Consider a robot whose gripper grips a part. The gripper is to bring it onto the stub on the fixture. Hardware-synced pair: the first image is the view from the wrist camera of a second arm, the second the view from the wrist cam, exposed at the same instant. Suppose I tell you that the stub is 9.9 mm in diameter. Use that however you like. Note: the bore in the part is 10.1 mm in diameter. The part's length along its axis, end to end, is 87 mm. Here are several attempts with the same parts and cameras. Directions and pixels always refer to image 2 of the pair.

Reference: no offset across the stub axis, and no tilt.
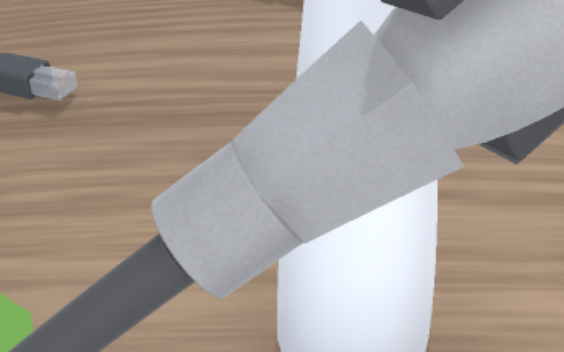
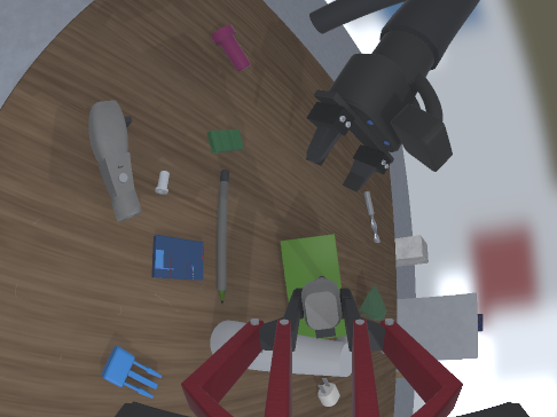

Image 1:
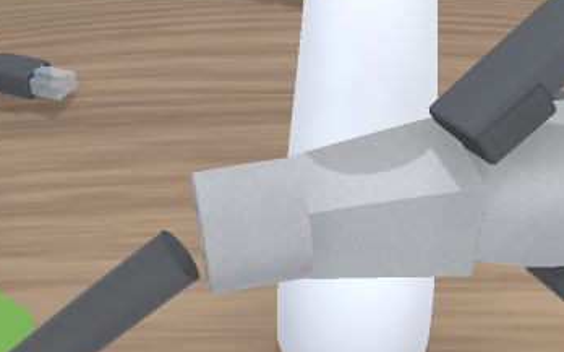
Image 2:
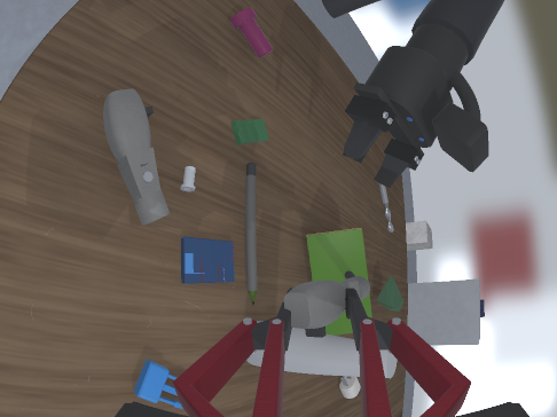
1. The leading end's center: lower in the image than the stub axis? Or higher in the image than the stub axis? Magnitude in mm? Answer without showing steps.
0 mm

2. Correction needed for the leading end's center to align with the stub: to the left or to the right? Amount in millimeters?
left, 1 mm

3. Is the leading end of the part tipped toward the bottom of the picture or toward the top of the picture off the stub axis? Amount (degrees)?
down, 1°
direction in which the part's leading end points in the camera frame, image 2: [0.51, 0.01, 0.86]
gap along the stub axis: 5 mm

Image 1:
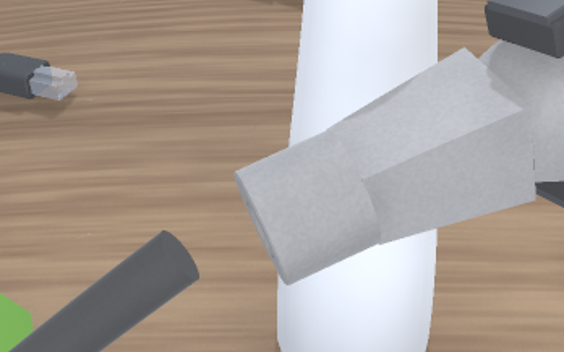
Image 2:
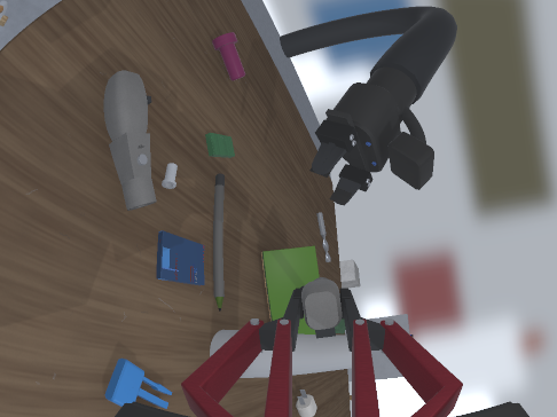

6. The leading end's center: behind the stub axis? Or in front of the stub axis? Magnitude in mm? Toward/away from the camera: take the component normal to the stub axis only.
in front, 3 mm

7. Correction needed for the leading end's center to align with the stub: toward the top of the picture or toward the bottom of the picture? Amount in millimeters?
down, 4 mm

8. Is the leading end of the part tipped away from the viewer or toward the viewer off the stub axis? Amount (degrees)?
away, 16°
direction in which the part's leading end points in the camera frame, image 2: [0.00, 0.05, 1.00]
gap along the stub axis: 14 mm

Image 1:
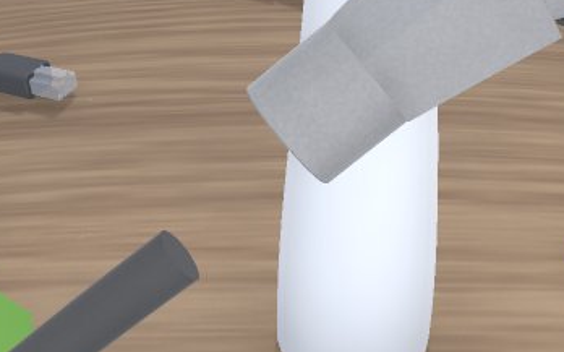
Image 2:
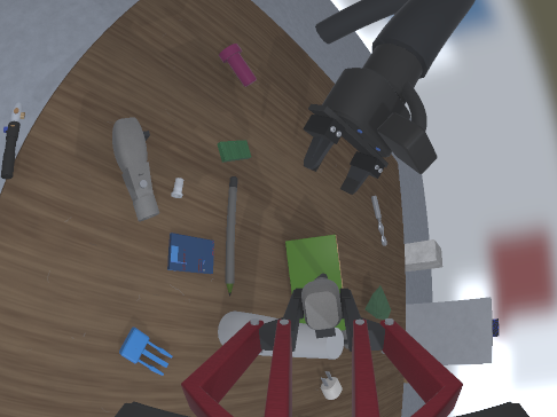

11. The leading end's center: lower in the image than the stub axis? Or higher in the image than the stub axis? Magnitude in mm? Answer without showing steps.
lower, 3 mm

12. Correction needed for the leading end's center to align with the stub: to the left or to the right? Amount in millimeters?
left, 4 mm

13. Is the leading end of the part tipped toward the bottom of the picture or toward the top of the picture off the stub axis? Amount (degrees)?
up, 1°
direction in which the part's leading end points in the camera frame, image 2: [0.00, 0.05, 1.00]
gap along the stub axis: 25 mm
